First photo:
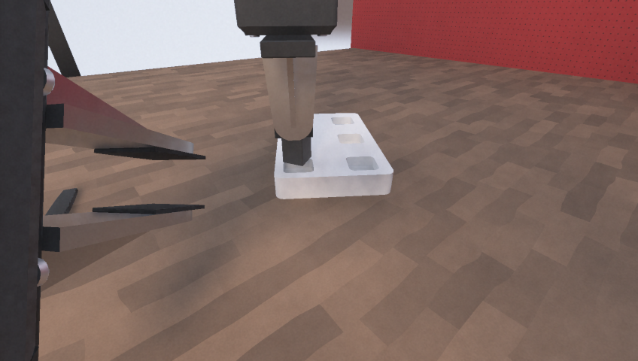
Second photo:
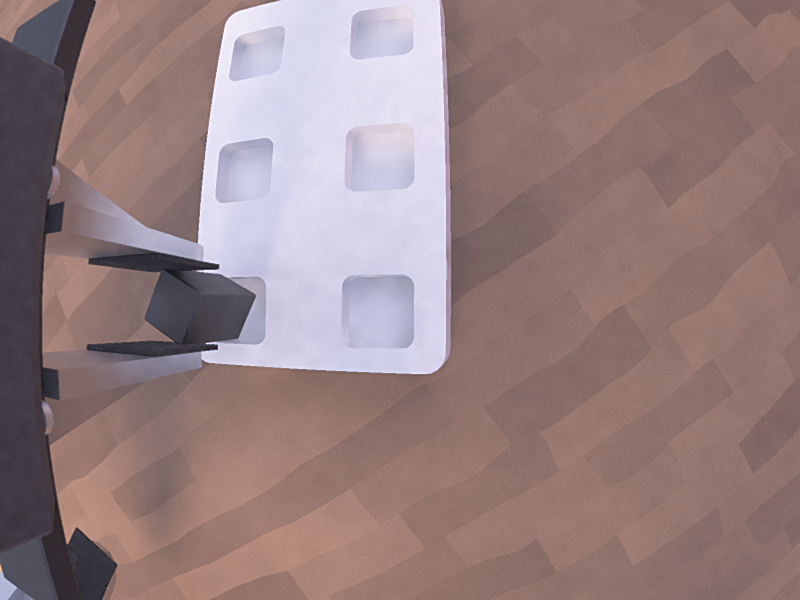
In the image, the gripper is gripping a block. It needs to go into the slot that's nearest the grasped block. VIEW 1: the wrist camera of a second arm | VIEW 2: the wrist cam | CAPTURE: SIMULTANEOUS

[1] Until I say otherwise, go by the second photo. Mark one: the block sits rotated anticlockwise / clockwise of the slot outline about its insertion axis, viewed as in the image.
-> clockwise
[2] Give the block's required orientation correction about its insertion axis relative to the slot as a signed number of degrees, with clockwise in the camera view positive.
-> -26°
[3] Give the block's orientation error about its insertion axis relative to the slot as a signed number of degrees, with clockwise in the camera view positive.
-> 26°
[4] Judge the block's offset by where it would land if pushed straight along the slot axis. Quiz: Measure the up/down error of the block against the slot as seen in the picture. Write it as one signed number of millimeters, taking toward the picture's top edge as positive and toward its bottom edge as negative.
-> +1.2 mm
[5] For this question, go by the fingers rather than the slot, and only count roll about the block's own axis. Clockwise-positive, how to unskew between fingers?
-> -26°
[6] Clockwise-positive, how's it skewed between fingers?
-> +26°
